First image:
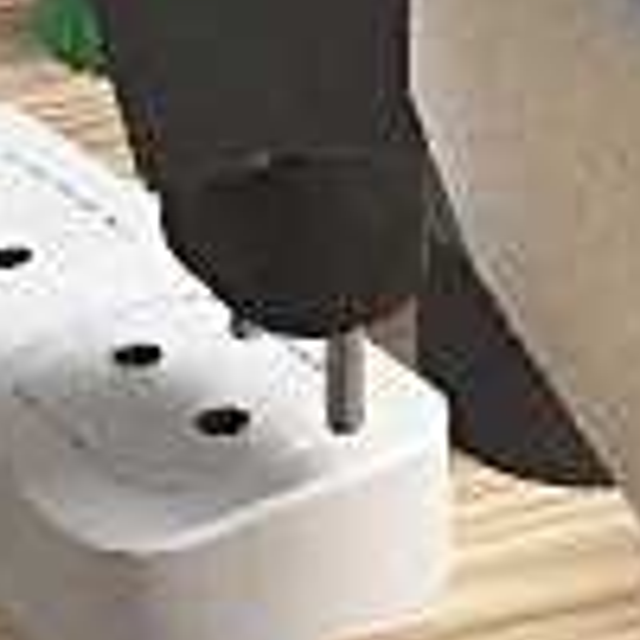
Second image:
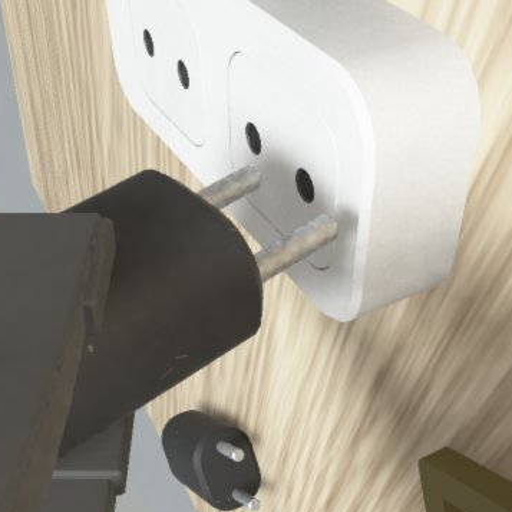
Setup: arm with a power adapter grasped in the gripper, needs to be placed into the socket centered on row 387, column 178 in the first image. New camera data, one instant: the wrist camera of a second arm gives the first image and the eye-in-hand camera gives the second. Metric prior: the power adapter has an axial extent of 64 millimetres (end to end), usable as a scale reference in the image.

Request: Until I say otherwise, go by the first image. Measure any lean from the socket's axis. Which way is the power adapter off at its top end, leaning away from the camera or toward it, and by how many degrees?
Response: Toward the camera, 11°
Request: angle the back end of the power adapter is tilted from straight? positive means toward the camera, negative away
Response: +11°
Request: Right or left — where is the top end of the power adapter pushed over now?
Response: It is pushed over to the right.
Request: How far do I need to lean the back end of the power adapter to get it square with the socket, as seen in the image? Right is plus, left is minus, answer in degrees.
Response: -2°
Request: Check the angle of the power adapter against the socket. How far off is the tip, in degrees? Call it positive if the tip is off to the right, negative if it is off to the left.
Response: -2°
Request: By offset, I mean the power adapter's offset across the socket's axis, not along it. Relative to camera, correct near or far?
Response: Far
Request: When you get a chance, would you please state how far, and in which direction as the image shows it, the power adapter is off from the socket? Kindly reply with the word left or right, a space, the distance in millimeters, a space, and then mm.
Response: right 13 mm
